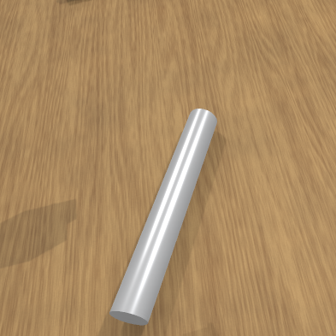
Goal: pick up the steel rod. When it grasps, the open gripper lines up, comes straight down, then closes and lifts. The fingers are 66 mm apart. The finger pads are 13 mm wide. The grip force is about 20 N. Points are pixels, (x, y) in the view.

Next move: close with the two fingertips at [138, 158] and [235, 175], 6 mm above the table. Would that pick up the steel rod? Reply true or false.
true
